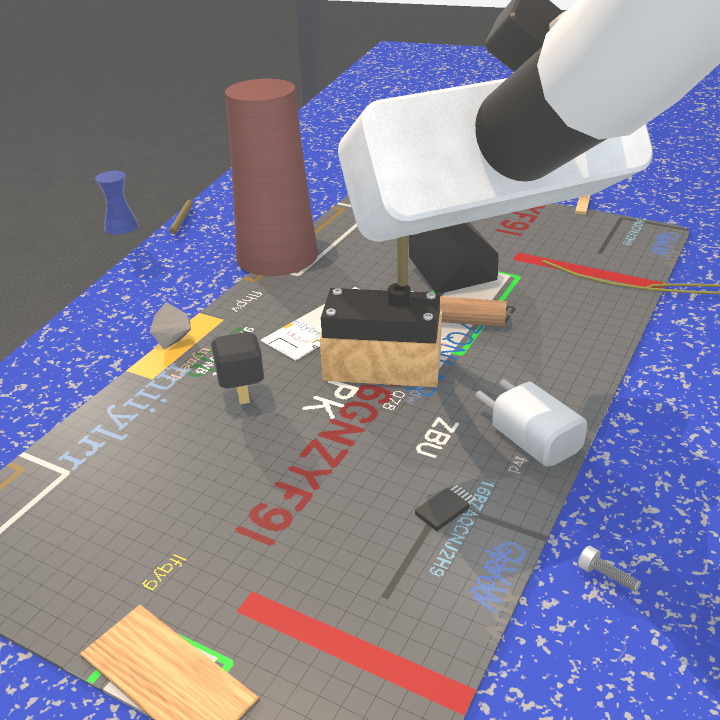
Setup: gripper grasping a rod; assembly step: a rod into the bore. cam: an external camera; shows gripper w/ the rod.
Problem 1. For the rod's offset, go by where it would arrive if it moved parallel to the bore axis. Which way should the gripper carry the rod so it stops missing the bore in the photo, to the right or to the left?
It should carry it to the left.
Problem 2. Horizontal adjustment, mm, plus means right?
-2.3 mm
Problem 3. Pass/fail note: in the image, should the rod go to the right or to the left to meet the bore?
To the left
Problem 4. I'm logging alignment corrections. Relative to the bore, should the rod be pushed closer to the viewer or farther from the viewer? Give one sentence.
It should be pushed closer to the viewer.
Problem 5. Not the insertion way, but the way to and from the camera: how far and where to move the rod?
4.0 mm closer to the camera
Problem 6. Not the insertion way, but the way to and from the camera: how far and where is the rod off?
4.0 mm too far from the camera
